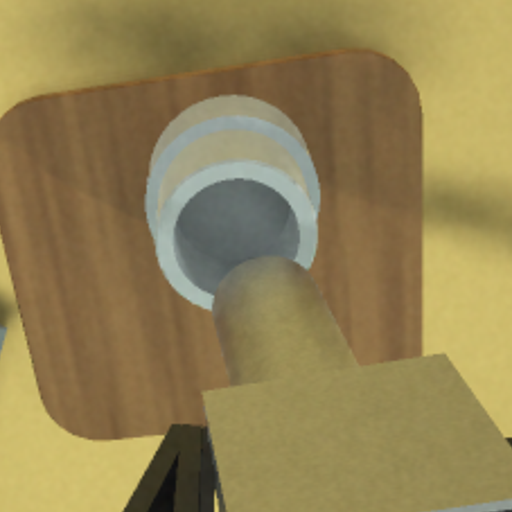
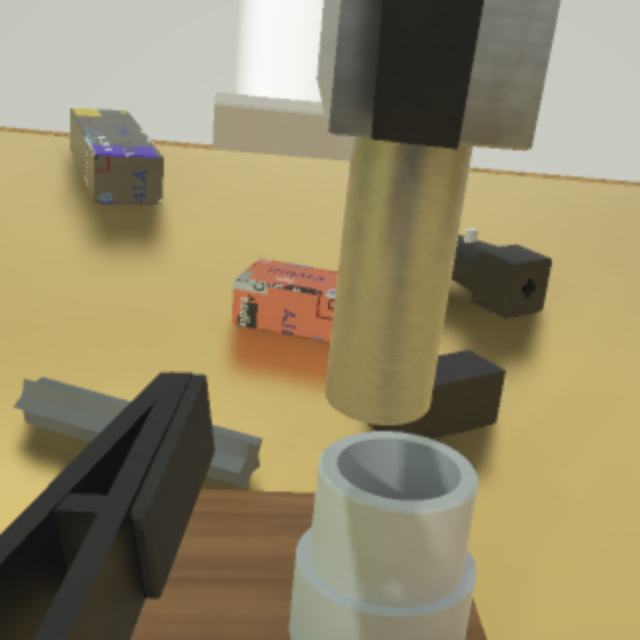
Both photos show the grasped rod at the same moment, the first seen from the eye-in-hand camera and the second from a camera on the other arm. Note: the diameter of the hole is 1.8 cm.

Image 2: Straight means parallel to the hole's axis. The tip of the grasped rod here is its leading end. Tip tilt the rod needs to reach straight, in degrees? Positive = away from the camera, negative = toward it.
-5.3°

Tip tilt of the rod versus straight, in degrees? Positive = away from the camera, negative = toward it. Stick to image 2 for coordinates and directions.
+5.3°

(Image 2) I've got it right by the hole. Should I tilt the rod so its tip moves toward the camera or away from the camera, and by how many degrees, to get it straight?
Tip toward the camera, 5.3°

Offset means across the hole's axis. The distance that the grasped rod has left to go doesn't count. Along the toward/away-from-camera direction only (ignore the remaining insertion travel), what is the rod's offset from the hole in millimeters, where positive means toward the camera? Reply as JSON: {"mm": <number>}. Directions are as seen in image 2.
{"mm": 3.9}

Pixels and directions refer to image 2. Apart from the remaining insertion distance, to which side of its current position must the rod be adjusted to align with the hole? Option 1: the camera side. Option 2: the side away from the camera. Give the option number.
2

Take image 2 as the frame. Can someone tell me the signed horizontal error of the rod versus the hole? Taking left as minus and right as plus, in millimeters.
-4.3 mm
